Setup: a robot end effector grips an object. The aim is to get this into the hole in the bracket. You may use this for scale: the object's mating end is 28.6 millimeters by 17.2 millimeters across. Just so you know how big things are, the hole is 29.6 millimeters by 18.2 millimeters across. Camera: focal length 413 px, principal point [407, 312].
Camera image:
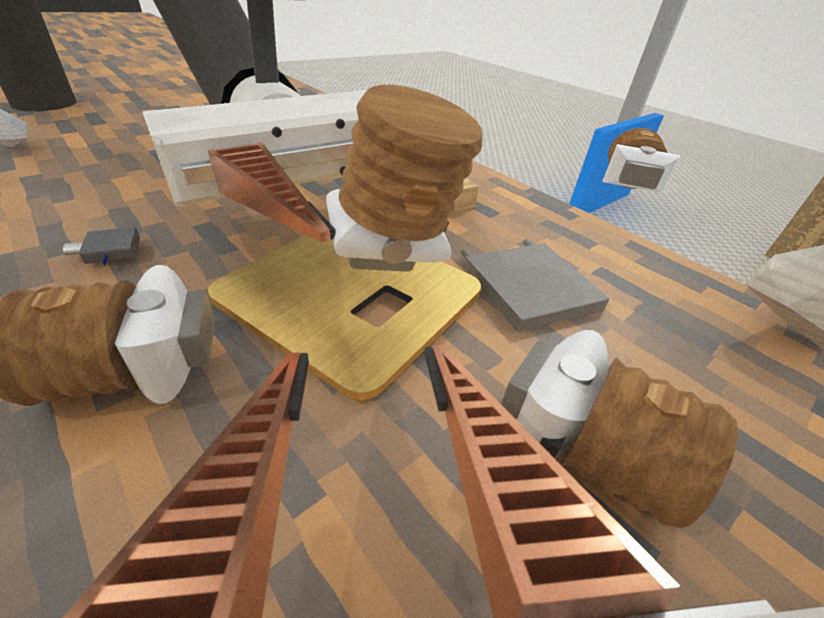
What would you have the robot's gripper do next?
Swing the object's rear end 13° left and 7° away from the camera, pivoting on its tip. Turn it 39° counterclockwise, as seen from its rear end. Move the object 3 mm right and 5 mm away from the camera. Then guide it straight in.
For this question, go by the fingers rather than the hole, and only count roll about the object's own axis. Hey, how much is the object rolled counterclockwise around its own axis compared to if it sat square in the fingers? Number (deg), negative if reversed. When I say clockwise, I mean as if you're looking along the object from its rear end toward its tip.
-17
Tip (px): [378, 257]
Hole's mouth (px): [382, 304]
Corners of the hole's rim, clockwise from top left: [348, 311], [386, 284], [414, 298], [377, 328]
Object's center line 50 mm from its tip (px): [412, 152]
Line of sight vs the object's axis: 51°
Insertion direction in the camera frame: [-0.07, 0.76, 0.65]
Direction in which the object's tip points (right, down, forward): [-0.29, 0.64, 0.71]
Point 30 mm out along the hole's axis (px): [384, 253]
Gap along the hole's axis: 31 mm
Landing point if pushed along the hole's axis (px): [376, 311]
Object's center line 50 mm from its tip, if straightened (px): [381, 139]
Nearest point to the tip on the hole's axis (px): [384, 251]
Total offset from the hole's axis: 6 mm
